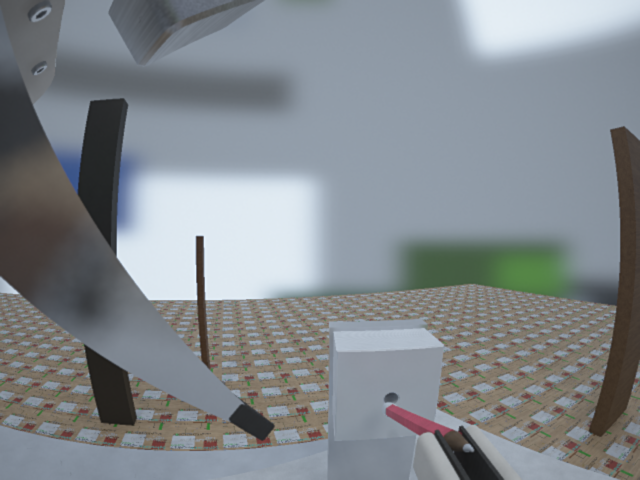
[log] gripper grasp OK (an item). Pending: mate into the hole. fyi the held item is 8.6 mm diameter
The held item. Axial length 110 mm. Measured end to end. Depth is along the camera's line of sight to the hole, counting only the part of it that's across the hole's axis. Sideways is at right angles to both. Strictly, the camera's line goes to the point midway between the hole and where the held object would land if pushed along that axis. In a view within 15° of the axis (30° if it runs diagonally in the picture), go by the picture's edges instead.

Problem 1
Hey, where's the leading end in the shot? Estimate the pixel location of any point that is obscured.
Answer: (388, 408)

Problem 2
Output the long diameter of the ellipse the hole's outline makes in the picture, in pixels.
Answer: 15

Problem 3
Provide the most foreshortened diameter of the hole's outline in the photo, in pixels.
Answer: 12

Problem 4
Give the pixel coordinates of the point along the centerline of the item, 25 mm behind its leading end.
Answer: (398, 414)

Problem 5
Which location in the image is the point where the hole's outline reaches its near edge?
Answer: (389, 393)

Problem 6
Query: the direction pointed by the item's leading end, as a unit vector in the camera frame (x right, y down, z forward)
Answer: [-0.02, 0.39, 0.92]

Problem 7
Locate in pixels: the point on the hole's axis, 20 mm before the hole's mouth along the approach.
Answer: (398, 414)

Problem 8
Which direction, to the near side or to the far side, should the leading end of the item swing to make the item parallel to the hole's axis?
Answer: Near side

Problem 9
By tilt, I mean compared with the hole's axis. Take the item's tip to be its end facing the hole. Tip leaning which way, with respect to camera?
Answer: Away from the camera.

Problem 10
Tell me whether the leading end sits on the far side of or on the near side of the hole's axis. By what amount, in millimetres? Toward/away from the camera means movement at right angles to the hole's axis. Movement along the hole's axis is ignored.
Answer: 2 mm to the near side
